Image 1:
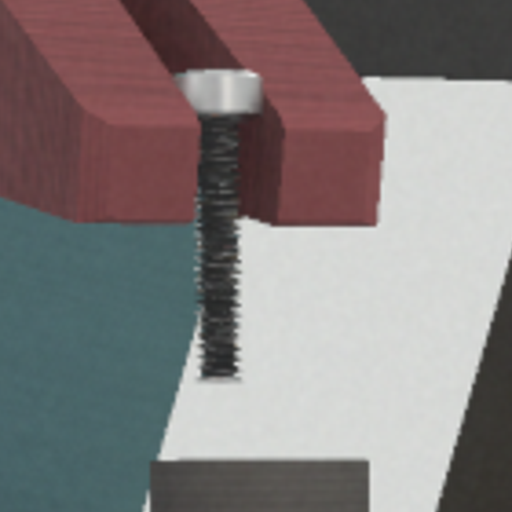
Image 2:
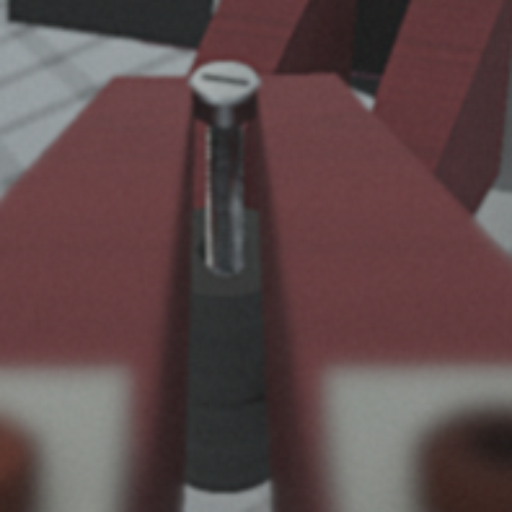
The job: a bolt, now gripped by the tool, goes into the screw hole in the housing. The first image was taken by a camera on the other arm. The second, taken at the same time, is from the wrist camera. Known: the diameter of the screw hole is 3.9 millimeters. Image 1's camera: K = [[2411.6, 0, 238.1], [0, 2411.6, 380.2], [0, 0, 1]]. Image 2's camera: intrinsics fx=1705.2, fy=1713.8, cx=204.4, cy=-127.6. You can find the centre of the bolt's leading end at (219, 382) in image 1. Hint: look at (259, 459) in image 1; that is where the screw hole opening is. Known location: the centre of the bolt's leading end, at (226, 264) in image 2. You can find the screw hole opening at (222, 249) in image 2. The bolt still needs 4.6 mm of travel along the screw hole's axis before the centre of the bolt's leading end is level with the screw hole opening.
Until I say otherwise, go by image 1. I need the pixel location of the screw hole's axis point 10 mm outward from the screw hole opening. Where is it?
(257, 285)
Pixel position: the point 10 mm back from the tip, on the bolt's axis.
(217, 216)
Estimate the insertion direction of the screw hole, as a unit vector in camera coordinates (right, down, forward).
[0.01, 1.00, -0.02]
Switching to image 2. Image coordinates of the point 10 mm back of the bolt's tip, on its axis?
(225, 167)
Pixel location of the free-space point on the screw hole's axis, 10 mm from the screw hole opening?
(221, 157)
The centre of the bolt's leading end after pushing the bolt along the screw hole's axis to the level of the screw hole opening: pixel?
(226, 307)
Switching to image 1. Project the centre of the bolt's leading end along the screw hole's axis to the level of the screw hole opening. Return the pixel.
(220, 458)
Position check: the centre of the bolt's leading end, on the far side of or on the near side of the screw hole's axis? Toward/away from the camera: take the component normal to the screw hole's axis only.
far side
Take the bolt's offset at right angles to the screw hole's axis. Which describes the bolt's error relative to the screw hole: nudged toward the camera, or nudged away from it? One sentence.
It's nudged away from the camera.
